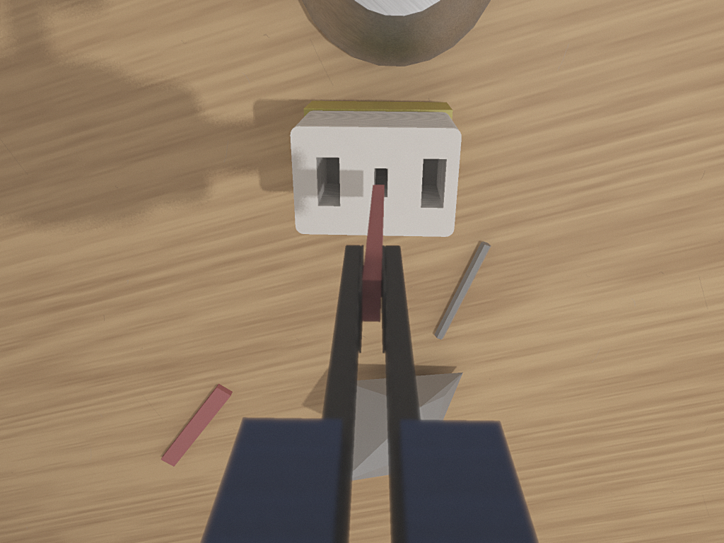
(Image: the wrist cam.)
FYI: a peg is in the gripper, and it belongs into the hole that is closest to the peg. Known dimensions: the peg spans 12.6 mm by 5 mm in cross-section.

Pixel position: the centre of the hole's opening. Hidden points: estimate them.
(380, 183)
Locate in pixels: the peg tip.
(378, 199)
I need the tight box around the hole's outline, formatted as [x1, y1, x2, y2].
[373, 168, 387, 197]
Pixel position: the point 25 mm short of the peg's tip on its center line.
(377, 217)
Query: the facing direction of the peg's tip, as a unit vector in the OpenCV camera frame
[0.04, -0.42, 0.91]
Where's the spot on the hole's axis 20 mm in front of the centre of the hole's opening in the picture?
(380, 195)
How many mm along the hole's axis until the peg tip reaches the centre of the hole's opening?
25 mm
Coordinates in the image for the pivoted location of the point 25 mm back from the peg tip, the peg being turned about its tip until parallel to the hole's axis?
(377, 218)
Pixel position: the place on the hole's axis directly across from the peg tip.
(379, 198)
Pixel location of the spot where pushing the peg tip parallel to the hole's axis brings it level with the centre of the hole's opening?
(379, 183)
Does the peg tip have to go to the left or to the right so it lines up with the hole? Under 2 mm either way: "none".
none
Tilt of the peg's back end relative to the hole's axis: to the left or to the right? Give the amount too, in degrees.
0°
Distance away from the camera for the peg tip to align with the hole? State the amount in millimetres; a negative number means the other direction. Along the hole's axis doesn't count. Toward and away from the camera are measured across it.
0
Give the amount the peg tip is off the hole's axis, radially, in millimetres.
1 mm
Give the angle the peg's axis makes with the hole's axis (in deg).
0°
